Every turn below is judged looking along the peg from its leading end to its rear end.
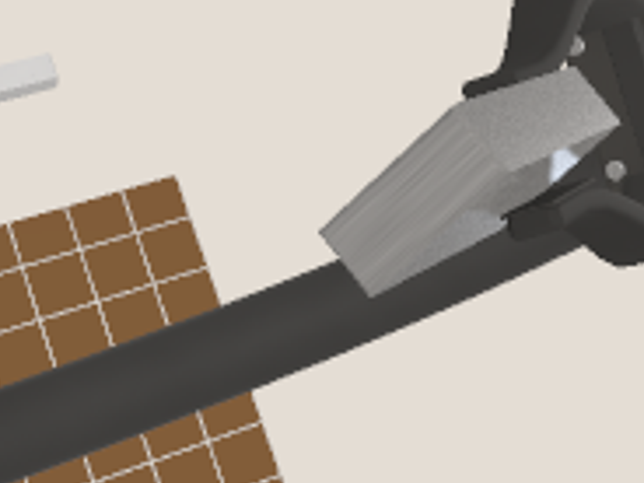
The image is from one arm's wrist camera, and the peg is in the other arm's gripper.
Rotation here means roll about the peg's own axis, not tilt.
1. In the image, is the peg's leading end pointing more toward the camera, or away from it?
toward
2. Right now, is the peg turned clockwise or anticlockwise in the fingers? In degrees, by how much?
23° anticlockwise
